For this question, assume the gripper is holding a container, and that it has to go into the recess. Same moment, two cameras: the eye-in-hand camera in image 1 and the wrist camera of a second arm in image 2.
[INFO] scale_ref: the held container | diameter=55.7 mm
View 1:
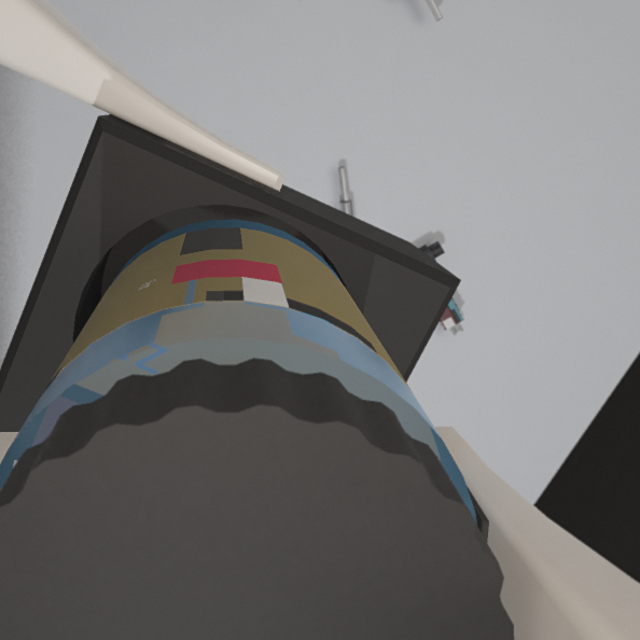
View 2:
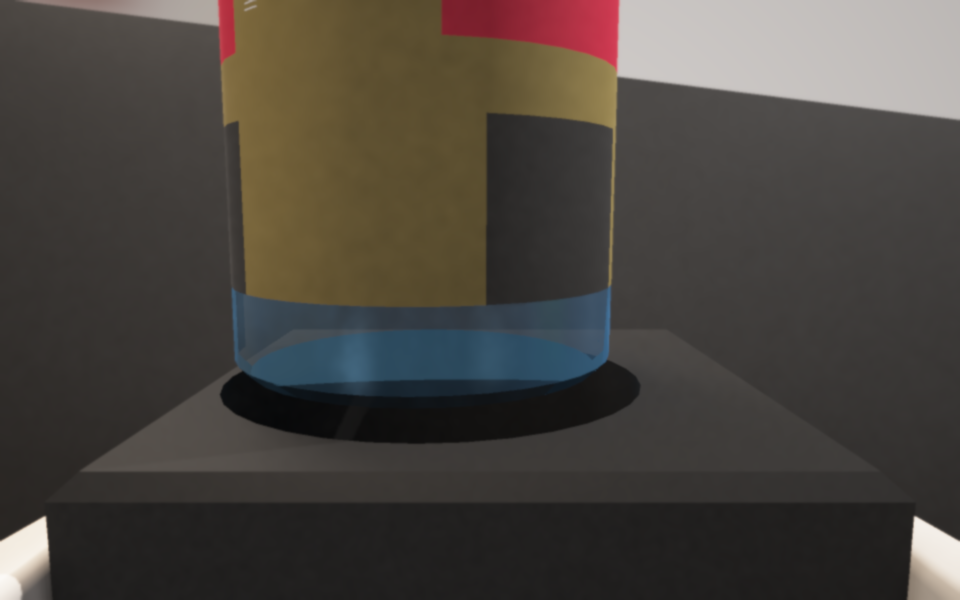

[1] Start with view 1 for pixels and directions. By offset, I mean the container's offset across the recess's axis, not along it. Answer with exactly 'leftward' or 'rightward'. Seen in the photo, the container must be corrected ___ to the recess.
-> leftward
